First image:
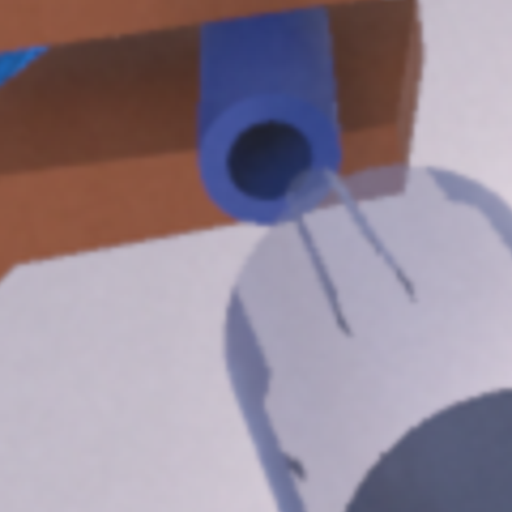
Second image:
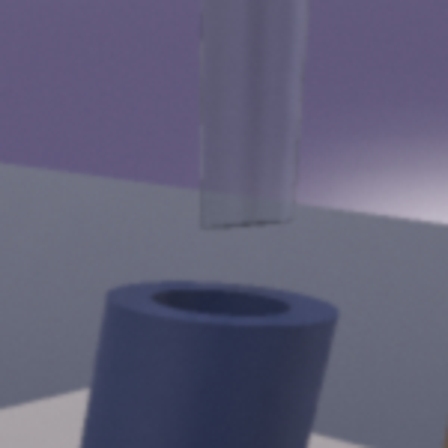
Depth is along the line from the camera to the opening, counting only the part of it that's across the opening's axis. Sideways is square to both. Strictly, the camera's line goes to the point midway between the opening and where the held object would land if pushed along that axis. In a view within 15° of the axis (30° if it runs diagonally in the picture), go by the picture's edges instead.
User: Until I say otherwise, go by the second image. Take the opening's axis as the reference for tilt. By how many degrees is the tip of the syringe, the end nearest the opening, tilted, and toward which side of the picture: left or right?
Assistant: 9° to the right

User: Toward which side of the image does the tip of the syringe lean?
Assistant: Right

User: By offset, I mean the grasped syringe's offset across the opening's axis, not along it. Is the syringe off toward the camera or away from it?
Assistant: away

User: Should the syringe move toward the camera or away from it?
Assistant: toward

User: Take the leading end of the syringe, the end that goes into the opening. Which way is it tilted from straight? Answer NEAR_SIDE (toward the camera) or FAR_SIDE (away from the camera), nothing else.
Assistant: NEAR_SIDE

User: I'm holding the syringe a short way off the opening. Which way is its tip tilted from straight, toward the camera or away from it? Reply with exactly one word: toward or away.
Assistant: toward
